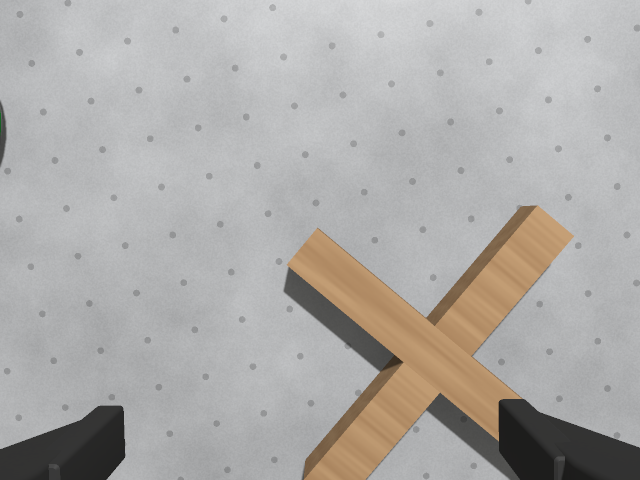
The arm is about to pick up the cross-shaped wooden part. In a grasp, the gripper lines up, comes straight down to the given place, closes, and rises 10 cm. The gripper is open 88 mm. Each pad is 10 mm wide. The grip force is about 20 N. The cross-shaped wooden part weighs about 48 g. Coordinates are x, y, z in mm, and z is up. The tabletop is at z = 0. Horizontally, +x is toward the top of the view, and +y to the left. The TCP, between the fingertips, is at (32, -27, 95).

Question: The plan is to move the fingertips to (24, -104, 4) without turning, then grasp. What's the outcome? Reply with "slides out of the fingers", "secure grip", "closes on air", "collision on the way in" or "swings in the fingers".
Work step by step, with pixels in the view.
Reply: Open fingertips: (399, 361) and (614, 357)
Their height above the table: 4 mm
Way in: a finger hits the cross-shaped wooden part at (402, 356).
Answer: collision on the way in
